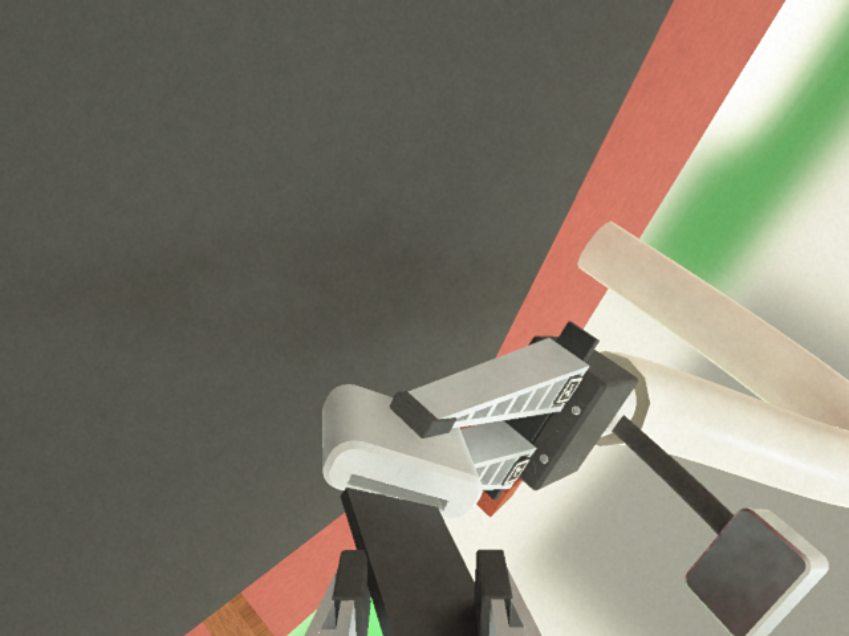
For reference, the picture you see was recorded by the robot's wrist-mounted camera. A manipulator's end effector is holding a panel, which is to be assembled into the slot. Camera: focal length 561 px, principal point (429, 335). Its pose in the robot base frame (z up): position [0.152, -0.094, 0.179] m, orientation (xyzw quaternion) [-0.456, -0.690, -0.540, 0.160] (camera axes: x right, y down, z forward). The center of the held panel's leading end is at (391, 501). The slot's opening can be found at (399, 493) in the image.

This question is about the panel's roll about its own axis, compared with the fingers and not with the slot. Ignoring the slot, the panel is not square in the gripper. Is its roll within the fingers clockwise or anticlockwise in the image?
Clockwise
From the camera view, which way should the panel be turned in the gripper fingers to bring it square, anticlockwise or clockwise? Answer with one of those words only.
anticlockwise
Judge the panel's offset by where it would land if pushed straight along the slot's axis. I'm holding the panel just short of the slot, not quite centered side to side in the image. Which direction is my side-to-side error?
Leftward.
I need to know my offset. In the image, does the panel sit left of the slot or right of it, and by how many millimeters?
Left of it, 3 mm
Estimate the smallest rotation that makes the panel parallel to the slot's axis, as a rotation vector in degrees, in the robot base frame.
[11, 1, 1]
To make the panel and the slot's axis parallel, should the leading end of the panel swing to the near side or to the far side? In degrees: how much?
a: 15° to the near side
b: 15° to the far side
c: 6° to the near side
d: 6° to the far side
d
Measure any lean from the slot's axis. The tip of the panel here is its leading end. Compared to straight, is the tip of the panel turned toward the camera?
Yes
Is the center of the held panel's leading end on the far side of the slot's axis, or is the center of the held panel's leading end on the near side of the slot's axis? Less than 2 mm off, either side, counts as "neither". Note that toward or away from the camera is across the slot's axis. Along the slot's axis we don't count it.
Near side
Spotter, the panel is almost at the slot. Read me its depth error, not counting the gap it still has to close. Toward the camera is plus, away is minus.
+5 mm
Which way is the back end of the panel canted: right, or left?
It's canted right.
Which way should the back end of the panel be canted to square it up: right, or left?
It should be canted left.
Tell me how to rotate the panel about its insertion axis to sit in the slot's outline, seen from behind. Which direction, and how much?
Counterclockwise, 6 degrees
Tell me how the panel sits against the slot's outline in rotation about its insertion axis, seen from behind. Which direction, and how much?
Clockwise, 6 degrees
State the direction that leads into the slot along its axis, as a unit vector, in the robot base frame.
[0.00, 0.71, -0.70]
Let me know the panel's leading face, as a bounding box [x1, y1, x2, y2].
[339, 486, 437, 514]
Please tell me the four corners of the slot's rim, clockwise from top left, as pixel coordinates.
(352, 474), (448, 501), (443, 510), (346, 484)
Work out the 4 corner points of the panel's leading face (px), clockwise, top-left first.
(346, 486), (437, 506), (431, 514), (339, 495)
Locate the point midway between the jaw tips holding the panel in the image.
(422, 576)
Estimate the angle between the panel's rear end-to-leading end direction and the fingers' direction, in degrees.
22°
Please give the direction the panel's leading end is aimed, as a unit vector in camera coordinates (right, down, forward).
[-0.35, -0.48, 0.81]
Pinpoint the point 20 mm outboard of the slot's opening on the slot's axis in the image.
(407, 534)
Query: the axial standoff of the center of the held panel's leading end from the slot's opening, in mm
9 mm
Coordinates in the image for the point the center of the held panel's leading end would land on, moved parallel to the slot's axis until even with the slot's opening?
(388, 483)
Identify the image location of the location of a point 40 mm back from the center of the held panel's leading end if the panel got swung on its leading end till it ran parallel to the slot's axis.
(408, 601)
